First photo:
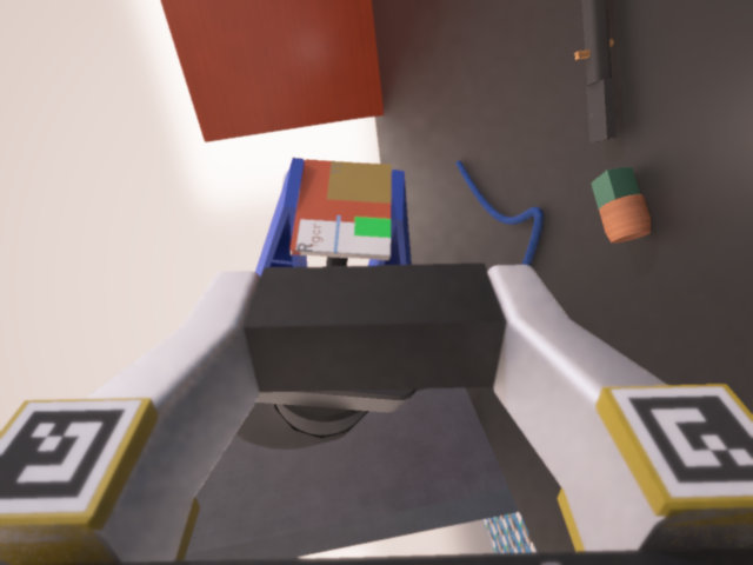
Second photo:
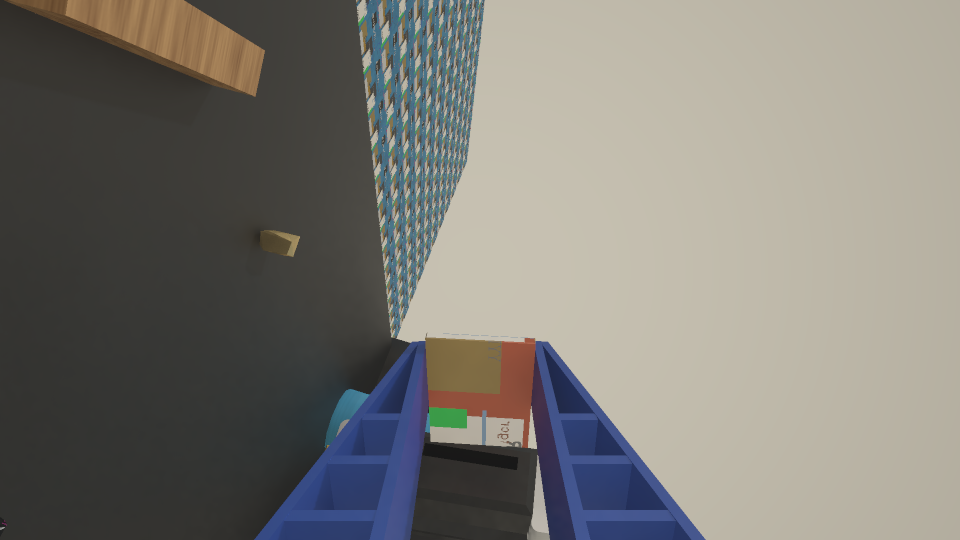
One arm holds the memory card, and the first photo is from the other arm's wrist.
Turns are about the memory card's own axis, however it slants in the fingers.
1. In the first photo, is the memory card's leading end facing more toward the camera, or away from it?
toward
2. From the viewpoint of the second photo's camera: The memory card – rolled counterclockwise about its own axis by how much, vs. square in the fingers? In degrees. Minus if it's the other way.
-4
